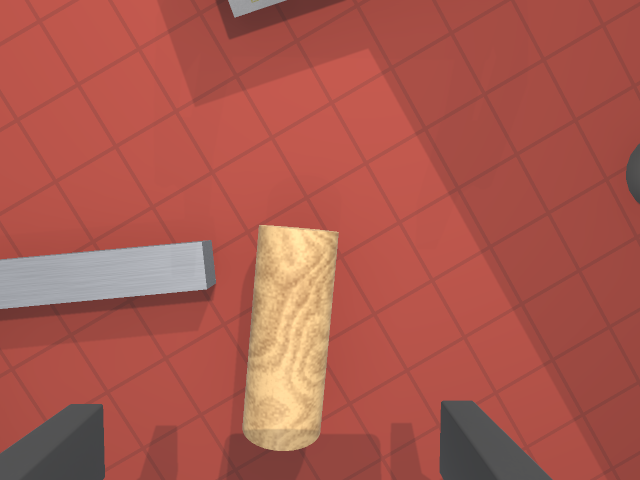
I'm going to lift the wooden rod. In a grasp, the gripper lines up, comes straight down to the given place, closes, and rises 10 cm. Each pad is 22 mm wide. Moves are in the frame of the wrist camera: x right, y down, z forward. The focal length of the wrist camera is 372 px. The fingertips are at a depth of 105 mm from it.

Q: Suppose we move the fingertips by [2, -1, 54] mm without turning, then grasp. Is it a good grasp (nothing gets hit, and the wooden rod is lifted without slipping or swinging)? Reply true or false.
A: false

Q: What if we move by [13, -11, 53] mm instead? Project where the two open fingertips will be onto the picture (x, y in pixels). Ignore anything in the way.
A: [208, 347] and [431, 345]

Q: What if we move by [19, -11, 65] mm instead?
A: [228, 339] and [436, 338]
